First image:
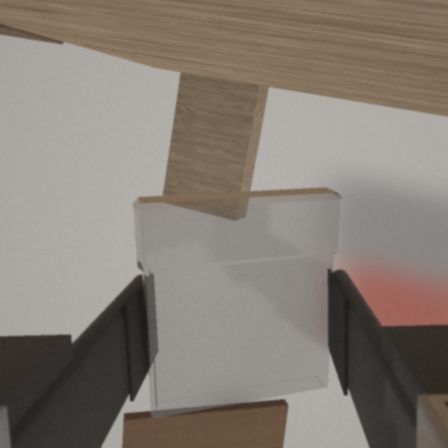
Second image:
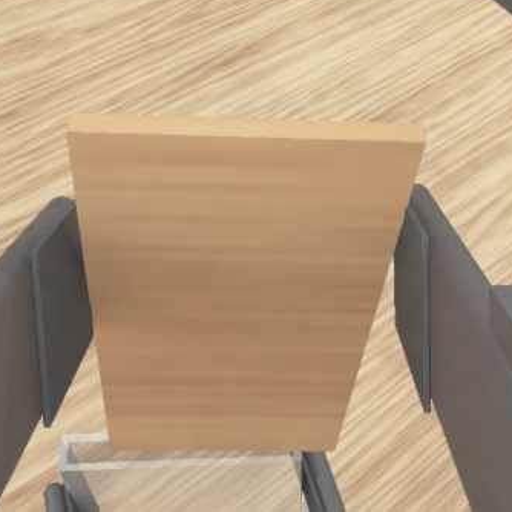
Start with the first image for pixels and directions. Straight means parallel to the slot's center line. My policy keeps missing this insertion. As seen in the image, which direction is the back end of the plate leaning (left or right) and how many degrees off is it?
Left, 5.6 degrees

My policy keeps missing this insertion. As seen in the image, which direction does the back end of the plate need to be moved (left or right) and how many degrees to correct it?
Right, 5.6 degrees

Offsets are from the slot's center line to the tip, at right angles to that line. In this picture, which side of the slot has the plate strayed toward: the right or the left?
It has strayed toward the left.

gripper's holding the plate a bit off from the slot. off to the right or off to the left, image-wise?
to the left

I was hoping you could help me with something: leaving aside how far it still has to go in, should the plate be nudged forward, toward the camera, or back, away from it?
back
